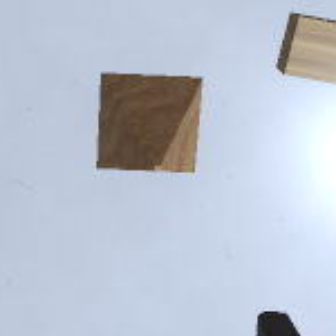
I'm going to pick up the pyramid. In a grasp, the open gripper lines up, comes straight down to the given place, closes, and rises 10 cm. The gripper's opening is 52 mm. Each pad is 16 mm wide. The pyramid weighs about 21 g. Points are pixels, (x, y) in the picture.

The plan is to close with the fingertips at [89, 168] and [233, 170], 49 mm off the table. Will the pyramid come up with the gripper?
Yes
